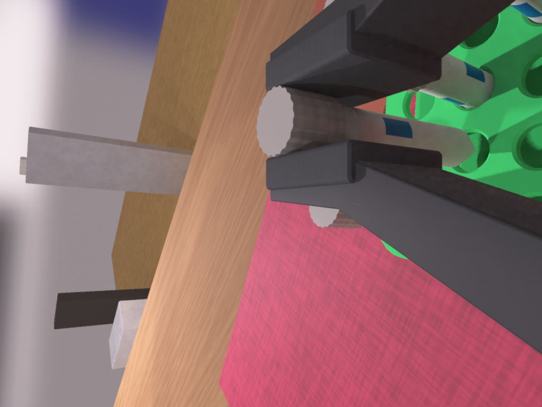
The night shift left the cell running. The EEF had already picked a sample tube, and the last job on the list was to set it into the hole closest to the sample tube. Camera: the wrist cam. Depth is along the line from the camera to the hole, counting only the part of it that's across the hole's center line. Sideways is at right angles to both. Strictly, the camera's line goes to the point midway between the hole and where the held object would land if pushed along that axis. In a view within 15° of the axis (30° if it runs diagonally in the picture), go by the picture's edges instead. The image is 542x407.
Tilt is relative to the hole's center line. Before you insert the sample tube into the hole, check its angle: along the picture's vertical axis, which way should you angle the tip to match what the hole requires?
Down

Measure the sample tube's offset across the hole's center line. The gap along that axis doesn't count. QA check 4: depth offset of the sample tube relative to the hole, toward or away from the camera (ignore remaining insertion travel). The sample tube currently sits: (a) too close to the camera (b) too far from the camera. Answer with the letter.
a
